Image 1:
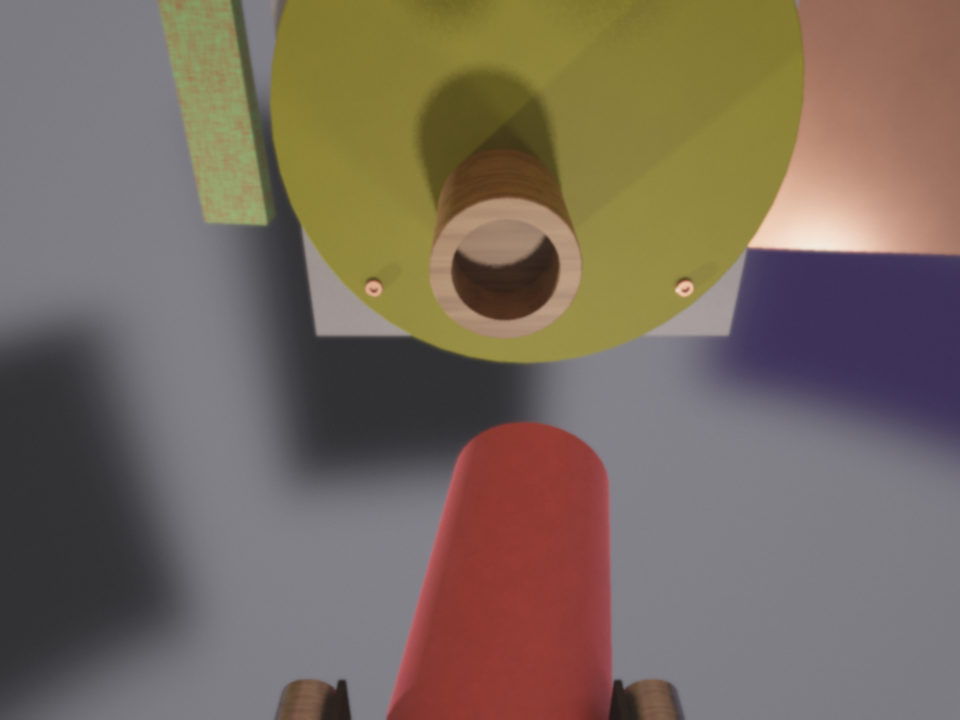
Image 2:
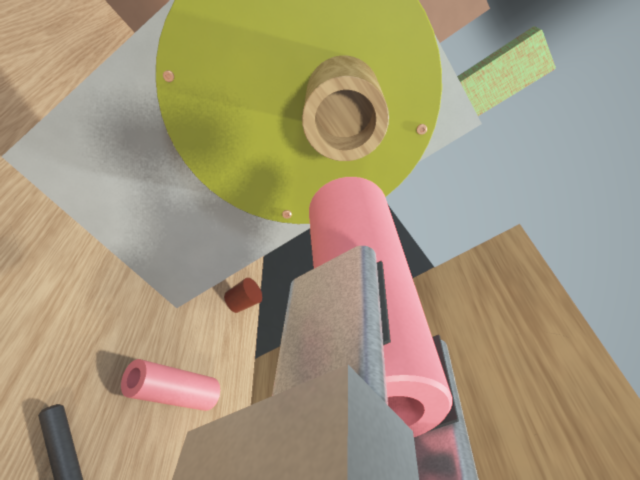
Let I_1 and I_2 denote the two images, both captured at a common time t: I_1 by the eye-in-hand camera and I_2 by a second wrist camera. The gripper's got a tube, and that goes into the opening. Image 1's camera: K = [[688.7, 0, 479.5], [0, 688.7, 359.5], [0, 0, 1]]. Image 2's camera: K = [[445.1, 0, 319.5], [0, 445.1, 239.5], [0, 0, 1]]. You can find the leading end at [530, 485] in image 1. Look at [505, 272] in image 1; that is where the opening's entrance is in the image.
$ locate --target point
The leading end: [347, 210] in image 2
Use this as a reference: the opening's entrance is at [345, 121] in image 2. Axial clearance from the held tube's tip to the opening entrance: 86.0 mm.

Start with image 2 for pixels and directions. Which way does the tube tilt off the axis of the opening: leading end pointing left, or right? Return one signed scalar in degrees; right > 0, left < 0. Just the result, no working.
-4
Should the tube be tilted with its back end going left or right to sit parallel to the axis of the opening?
Left
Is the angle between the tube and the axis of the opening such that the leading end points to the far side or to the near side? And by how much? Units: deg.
7° to the near side
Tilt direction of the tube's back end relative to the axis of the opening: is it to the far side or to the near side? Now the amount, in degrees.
7° to the far side
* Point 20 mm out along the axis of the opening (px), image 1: [508, 305]
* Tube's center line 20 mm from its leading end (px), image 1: [517, 586]
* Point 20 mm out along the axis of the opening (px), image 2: [347, 135]
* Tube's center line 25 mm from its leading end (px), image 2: [359, 265]
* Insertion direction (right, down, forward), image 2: [0.02, -0.54, 0.84]
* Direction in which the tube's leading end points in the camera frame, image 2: [-0.07, -0.63, 0.77]
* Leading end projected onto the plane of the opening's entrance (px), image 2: [341, 121]
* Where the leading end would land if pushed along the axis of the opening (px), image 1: [509, 265]
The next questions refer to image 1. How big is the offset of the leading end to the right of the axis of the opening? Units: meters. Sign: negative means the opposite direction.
0.0012
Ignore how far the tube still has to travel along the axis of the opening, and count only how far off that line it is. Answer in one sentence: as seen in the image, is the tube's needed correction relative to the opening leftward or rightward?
Its needed correction is leftward.
